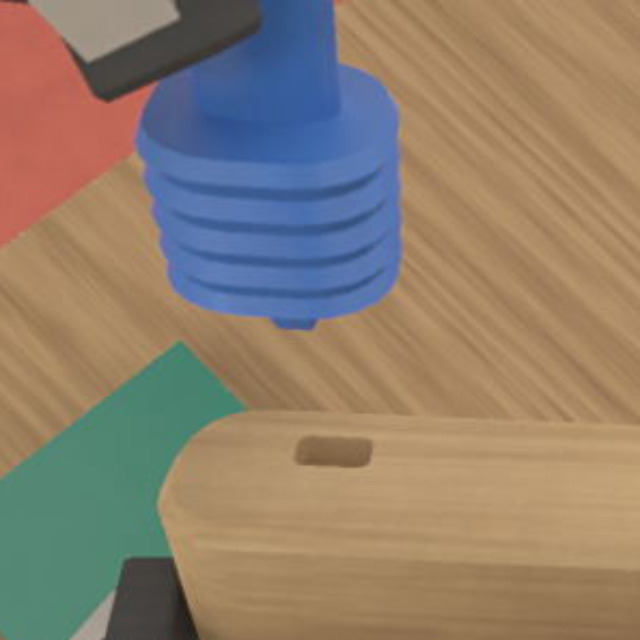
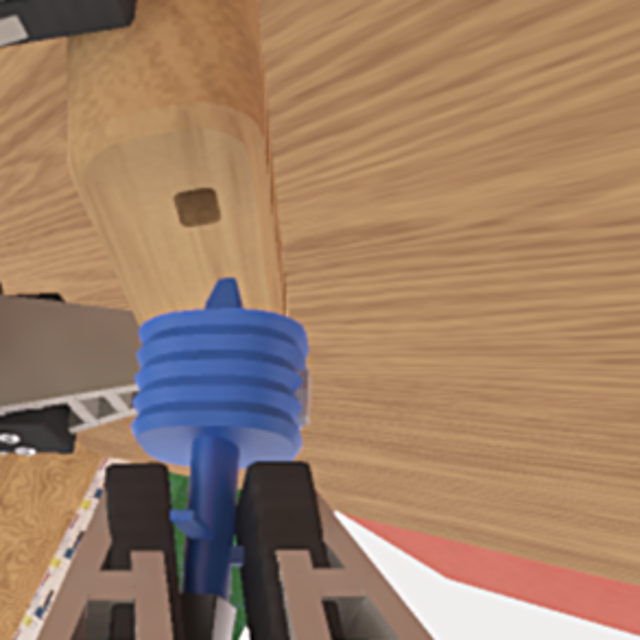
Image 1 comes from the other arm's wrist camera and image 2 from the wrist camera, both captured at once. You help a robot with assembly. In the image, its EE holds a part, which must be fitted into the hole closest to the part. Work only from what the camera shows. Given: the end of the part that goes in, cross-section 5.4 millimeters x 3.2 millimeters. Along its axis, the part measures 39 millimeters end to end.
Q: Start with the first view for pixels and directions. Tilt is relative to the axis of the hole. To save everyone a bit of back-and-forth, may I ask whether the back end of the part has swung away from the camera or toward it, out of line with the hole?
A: Toward
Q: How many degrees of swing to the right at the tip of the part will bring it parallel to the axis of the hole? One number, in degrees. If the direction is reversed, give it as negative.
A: +1.0
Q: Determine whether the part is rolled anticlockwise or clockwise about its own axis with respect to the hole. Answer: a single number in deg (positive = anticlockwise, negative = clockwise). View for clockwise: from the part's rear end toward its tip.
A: +1.7
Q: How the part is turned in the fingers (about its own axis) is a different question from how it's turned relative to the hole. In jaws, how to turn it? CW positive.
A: +18.2°
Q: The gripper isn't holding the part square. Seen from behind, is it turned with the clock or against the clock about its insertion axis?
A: It's turned against the clock.
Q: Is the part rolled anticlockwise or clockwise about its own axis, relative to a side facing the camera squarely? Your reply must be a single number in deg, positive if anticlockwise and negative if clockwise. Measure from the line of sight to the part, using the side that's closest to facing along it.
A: -13.0
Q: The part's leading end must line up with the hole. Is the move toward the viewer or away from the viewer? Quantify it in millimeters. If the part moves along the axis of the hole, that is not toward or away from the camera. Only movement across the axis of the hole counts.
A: Toward, 3.2 mm
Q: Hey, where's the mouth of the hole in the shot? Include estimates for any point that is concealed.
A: (333, 451)
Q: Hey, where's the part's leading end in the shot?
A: (296, 323)
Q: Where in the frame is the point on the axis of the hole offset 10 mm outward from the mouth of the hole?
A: (318, 335)
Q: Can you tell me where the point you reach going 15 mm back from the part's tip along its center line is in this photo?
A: (268, 110)
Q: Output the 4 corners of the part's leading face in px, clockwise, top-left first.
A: (279, 315), (316, 317), (313, 331), (276, 328)
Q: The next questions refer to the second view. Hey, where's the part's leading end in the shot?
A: (228, 284)
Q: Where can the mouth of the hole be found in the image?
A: (197, 208)
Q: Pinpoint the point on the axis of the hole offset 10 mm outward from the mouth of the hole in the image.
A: (201, 306)
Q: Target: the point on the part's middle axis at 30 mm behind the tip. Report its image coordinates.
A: (203, 613)
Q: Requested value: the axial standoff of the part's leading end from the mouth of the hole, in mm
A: 9.4 mm
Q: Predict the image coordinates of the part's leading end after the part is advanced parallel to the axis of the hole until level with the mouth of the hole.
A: (224, 189)
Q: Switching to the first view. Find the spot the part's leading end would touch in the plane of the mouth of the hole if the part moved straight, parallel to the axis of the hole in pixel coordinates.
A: (312, 430)
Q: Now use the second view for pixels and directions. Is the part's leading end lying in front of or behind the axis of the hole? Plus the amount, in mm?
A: In front, 2.5 mm
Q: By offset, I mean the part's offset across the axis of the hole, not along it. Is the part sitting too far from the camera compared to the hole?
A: No
